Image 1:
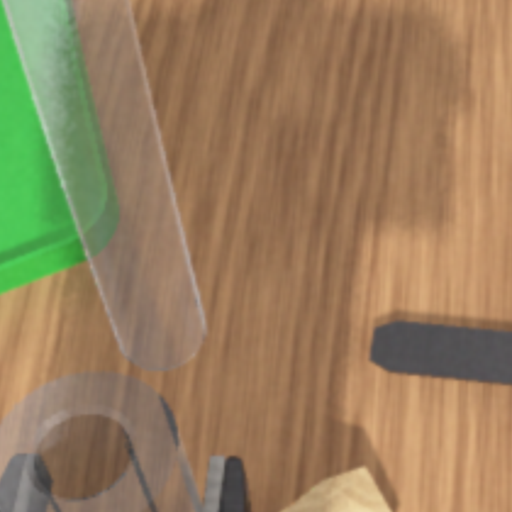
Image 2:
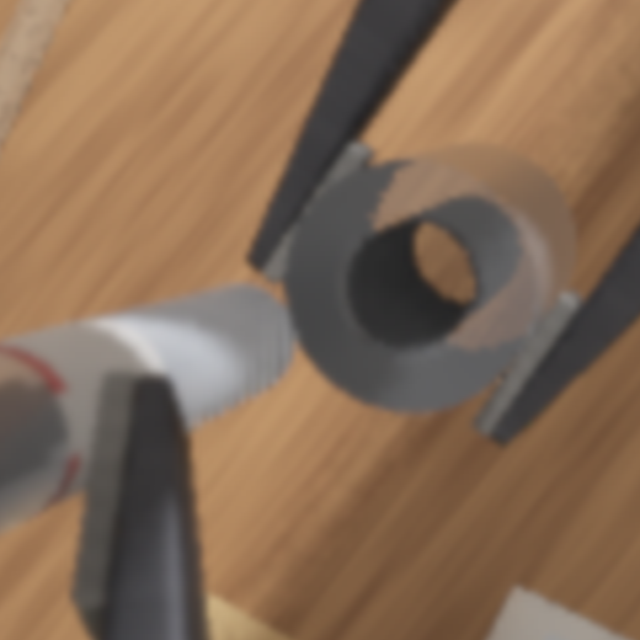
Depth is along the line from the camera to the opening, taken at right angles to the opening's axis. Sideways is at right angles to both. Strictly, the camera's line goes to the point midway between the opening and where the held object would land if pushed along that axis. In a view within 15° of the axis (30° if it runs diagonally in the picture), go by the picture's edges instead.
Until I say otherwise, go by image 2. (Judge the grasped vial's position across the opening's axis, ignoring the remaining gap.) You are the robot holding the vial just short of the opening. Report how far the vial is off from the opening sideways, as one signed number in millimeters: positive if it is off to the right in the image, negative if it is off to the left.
-13.3 mm

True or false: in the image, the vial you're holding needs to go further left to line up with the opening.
False

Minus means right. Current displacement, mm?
13.3 mm

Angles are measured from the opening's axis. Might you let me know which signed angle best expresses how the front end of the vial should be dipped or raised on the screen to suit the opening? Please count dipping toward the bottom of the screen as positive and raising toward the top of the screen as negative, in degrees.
-2°

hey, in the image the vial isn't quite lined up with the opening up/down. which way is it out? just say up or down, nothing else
down

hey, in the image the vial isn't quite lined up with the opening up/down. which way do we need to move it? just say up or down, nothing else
up

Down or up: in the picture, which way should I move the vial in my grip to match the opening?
up
